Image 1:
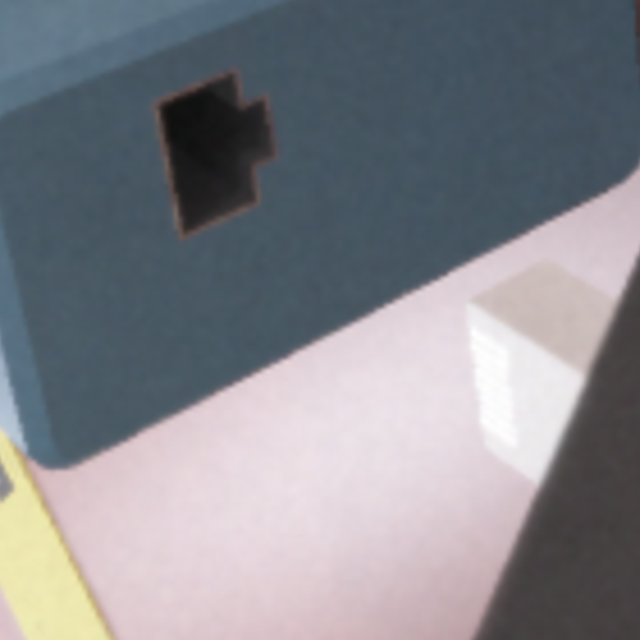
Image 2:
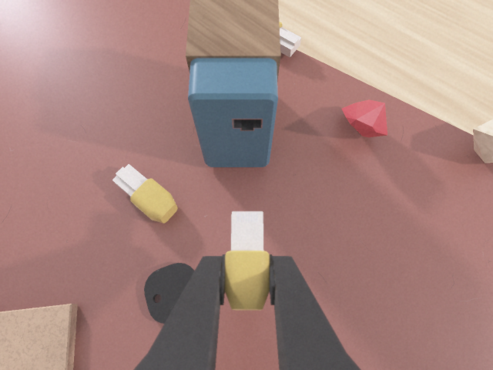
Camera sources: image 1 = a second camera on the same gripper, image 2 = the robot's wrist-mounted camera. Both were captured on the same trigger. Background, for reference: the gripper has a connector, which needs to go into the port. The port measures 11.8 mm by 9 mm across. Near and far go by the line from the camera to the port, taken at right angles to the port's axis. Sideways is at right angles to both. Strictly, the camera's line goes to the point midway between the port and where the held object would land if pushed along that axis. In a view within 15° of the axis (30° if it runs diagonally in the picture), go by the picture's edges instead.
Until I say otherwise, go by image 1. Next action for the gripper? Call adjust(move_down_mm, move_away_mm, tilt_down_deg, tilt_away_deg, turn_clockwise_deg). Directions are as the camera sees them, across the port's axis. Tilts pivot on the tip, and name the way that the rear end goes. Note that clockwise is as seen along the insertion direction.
adjust(0.0, 0.0, 0, 0, 0)
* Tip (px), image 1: (512, 351)
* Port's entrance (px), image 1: (208, 153)
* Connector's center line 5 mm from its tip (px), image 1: (560, 382)
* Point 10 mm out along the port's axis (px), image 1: (275, 197)
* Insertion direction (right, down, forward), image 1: [-0.69, -0.27, 0.68]
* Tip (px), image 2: (247, 213)
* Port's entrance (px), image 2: (247, 123)
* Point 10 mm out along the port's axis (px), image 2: (247, 144)
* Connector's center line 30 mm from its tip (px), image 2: (247, 297)
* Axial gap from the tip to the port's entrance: 39.5 mm
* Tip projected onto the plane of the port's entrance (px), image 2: (247, 123)
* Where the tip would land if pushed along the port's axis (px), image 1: (208, 153)

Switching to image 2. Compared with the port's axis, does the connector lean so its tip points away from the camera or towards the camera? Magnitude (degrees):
0 degrees

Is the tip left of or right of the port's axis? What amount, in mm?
0.0 mm
